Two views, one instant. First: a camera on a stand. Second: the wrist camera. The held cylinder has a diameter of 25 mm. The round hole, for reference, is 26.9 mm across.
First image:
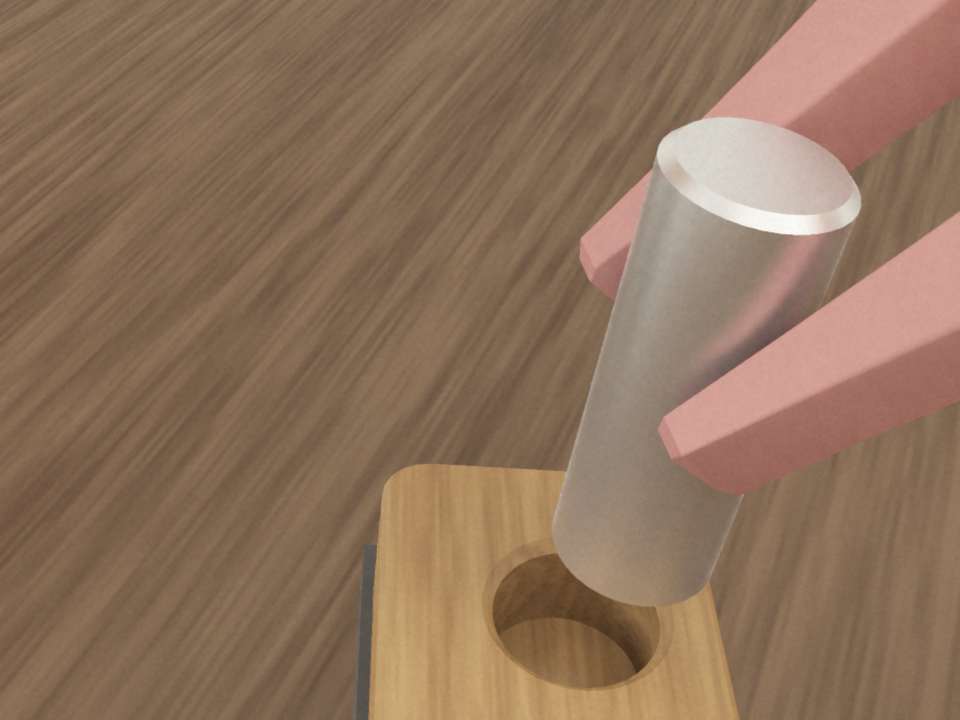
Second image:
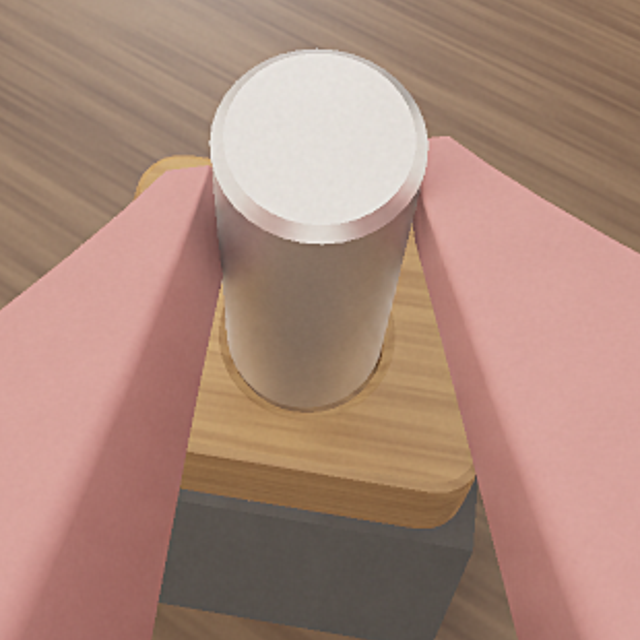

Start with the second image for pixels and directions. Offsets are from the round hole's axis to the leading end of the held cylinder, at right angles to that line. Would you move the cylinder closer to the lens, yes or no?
No
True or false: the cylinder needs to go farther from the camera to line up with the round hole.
True
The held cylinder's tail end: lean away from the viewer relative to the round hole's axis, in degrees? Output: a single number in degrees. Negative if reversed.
-3
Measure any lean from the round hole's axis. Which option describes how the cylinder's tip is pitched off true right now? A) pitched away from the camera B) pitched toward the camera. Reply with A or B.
A
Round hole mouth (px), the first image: [578, 609]
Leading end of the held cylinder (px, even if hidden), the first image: [630, 548]
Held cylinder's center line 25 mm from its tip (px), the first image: [672, 427]
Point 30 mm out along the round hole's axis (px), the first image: [611, 474]
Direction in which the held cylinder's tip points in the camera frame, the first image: [-0.16, 0.77, 0.62]
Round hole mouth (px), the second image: [307, 331]
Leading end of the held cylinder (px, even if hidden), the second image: [305, 331]
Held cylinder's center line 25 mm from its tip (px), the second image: [309, 274]
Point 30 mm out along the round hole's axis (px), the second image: [312, 258]
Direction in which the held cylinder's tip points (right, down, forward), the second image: [-0.03, 0.54, 0.84]
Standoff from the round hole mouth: 14.5 mm
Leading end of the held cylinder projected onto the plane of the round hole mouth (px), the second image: [302, 363]
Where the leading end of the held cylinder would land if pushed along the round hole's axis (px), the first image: [613, 610]
